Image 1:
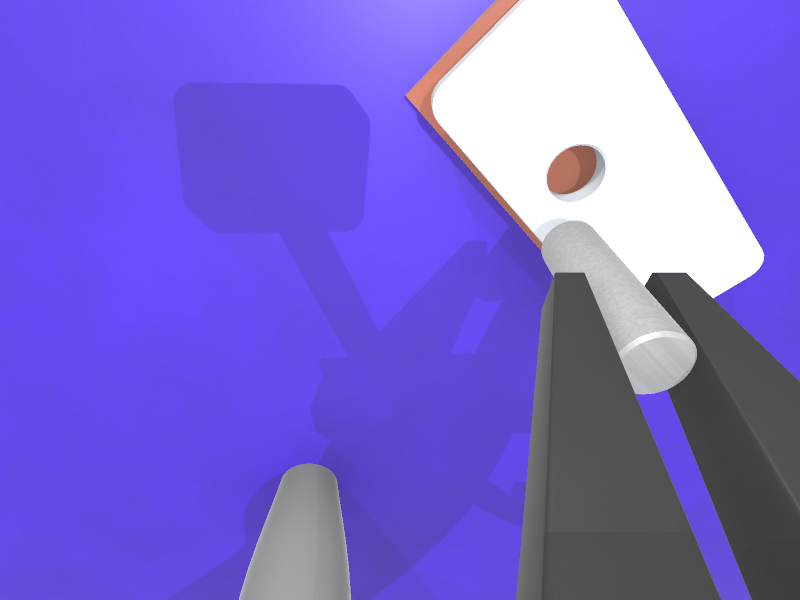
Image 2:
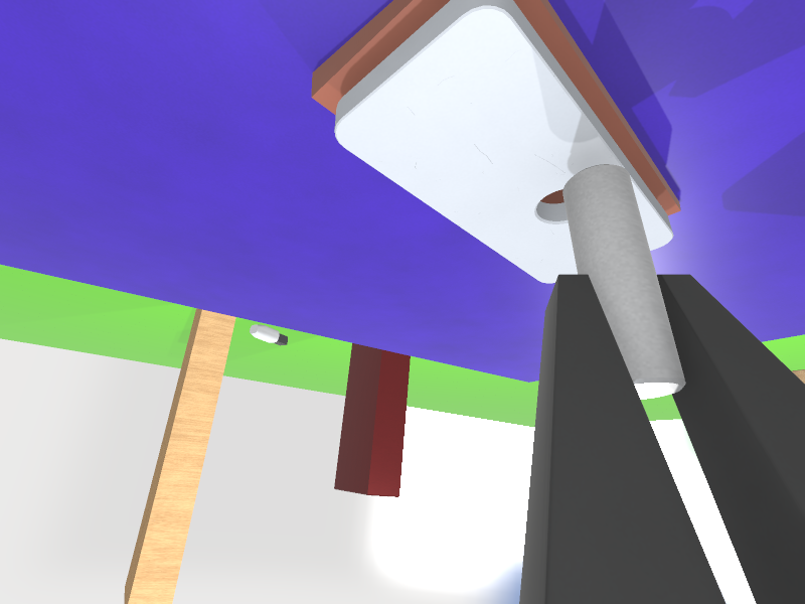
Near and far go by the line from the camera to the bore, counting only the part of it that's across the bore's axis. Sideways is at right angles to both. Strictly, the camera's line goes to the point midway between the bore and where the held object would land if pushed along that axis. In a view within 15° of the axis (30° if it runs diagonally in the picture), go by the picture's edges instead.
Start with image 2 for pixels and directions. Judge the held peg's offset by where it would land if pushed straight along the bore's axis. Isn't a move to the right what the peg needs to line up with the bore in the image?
No
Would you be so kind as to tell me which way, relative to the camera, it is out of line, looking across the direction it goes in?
Toward the camera
